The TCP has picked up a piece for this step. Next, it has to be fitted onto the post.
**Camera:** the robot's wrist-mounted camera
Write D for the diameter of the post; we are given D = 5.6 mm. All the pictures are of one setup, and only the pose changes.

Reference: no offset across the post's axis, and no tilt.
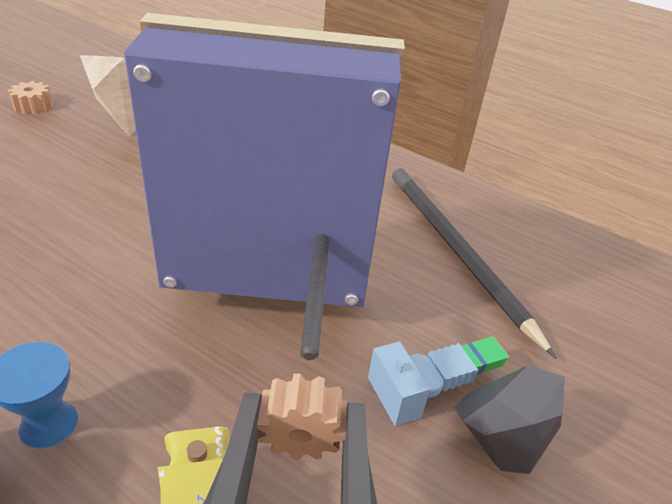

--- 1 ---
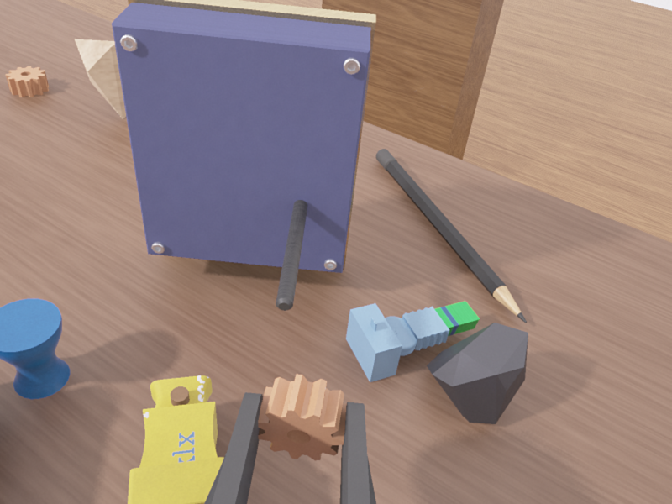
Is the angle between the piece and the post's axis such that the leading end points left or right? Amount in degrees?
5 degrees right

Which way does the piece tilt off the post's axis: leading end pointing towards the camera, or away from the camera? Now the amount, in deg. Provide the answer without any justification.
2 degrees towards

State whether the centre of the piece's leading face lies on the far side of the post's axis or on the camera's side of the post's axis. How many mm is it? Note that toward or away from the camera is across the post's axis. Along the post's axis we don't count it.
0.9 mm to the far side

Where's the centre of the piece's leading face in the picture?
(306, 401)

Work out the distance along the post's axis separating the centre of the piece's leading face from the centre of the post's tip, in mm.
34.0

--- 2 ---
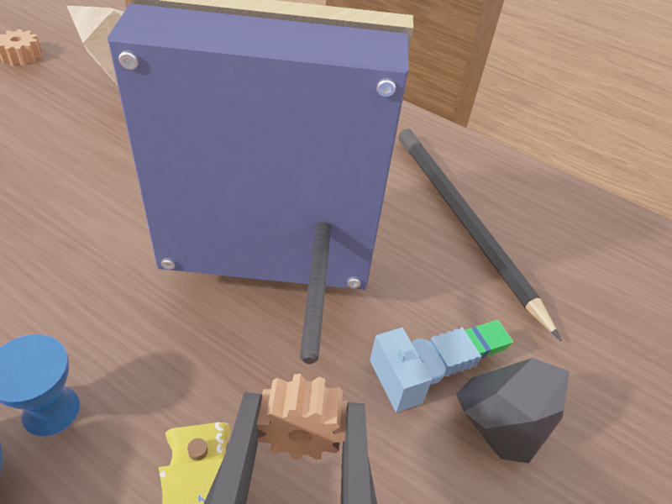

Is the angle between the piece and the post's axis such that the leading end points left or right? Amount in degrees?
1 degree right

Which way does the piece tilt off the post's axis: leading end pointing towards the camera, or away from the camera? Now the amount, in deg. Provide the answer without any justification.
7 degrees away

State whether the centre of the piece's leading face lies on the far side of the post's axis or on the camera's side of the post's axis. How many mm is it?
0.0 mm

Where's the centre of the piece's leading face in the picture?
(304, 400)

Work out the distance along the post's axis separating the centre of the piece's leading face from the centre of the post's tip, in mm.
13.0

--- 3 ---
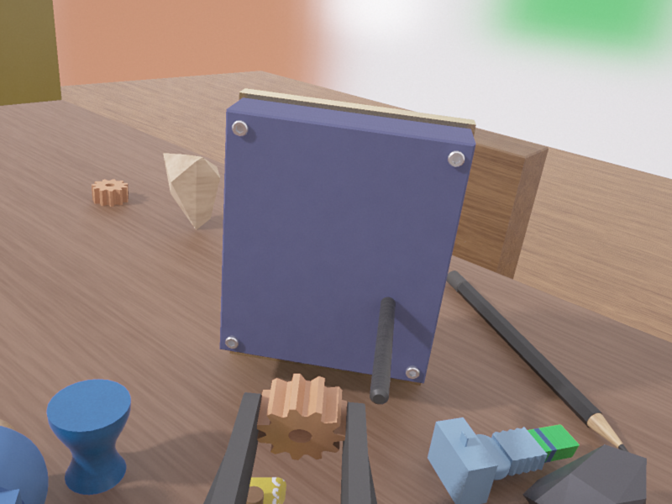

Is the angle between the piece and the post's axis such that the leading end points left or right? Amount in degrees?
6 degrees left

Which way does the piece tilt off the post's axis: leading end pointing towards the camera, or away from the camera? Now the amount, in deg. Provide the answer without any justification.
14 degrees towards

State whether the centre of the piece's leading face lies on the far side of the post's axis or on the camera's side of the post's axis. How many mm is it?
1.2 mm to the camera's side

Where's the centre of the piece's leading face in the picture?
(304, 400)

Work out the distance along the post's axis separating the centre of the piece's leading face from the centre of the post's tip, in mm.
8.4

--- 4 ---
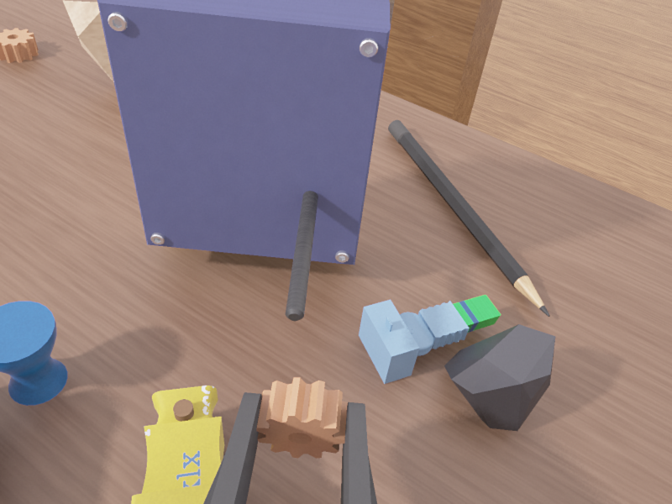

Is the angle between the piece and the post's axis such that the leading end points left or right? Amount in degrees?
1 degree right

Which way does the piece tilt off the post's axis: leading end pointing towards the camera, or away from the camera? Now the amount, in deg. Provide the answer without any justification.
1 degree towards

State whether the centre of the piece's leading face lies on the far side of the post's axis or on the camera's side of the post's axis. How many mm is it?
7.9 mm to the far side

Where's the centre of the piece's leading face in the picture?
(304, 400)

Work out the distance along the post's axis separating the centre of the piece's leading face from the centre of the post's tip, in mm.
22.5

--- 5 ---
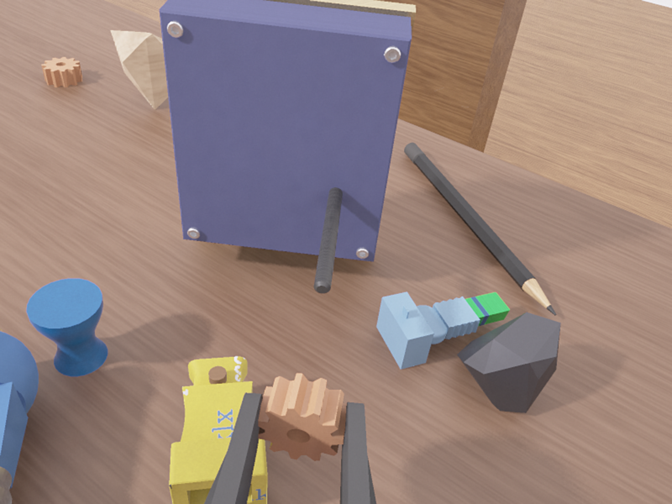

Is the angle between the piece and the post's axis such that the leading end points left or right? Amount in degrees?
4 degrees right

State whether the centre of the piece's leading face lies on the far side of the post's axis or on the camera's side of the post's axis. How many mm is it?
4.3 mm to the far side

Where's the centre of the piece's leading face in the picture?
(306, 401)

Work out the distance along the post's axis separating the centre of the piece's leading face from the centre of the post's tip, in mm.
40.5

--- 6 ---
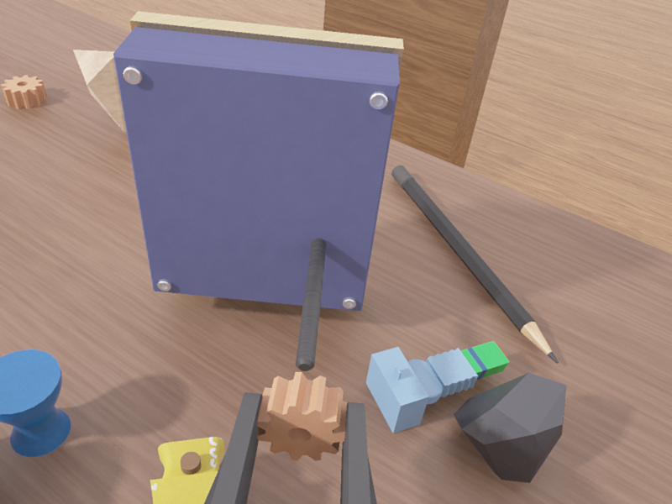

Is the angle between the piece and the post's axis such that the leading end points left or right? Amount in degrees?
3 degrees right

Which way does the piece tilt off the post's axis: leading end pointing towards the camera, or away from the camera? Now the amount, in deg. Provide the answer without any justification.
3 degrees away

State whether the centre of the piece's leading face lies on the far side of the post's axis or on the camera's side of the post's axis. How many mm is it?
0.5 mm to the far side

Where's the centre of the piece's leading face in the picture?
(305, 400)

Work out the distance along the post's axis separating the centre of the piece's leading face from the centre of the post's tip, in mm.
11.0

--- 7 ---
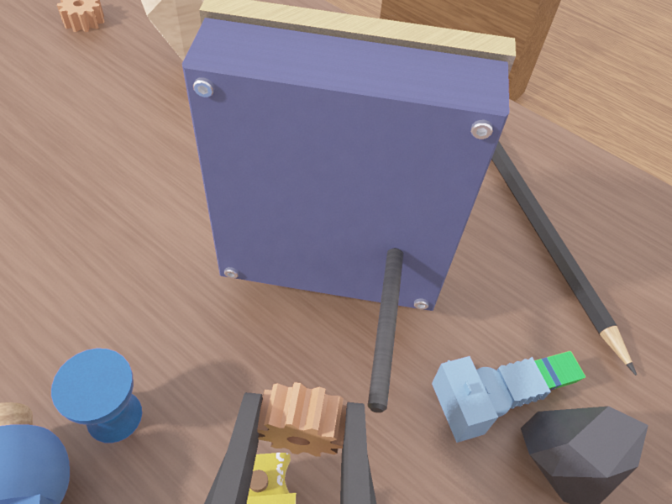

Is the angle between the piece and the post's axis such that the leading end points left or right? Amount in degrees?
0 degrees

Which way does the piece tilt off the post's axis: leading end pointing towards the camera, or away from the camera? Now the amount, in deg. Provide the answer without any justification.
0 degrees

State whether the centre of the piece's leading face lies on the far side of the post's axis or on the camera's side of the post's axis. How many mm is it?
3.8 mm to the camera's side

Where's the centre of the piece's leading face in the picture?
(306, 401)

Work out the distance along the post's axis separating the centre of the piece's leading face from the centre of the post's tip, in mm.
2.3
